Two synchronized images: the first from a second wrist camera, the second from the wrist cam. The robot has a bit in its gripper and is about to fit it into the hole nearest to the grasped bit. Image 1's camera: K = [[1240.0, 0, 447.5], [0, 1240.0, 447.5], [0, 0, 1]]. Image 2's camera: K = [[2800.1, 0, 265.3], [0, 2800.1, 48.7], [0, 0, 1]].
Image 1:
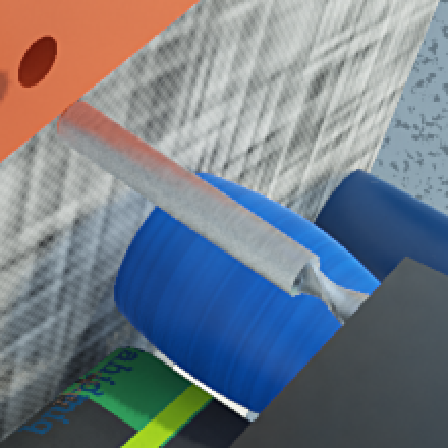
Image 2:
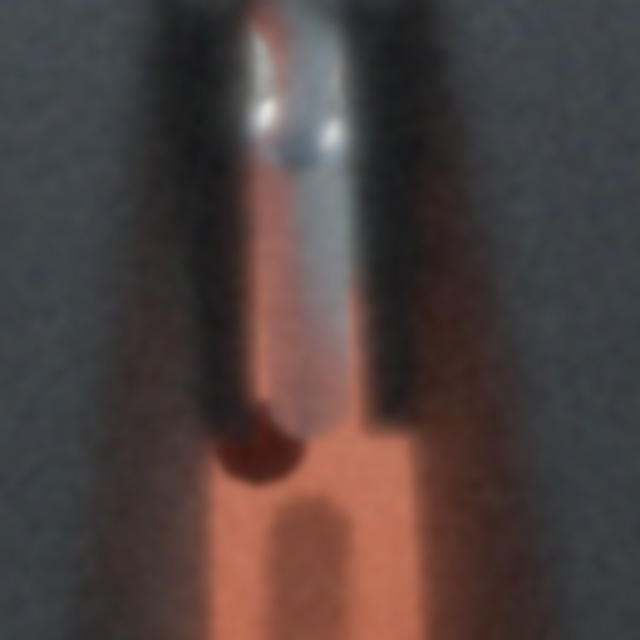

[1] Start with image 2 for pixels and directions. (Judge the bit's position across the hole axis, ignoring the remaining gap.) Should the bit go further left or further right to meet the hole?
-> left
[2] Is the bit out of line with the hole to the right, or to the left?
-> right
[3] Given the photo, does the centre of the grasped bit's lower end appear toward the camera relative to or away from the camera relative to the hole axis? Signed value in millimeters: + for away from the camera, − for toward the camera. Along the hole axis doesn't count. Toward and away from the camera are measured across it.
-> -0.5
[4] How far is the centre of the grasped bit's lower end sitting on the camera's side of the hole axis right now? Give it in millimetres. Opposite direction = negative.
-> 0.5
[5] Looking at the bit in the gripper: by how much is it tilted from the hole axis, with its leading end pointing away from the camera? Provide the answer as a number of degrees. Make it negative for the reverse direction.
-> 0.4
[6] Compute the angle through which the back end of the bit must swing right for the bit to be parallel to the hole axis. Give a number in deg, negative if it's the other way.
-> 0.2
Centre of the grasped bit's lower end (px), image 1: (69, 118)
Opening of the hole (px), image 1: (37, 61)
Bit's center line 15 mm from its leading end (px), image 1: (217, 218)
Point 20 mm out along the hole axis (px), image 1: (237, 194)
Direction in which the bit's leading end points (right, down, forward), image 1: [-0.83, -0.56, 0.09]
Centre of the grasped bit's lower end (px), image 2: (310, 405)
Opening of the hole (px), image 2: (259, 441)
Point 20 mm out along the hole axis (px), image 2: (244, 224)
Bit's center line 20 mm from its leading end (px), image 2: (301, 177)
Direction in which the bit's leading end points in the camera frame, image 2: [0.03, 0.57, 0.82]
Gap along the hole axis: 4.5 mm
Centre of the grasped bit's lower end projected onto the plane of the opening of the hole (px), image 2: (311, 449)
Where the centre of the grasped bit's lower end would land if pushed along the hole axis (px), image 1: (25, 89)
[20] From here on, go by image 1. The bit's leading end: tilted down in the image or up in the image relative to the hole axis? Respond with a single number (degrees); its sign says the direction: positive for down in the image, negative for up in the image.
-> 0.0
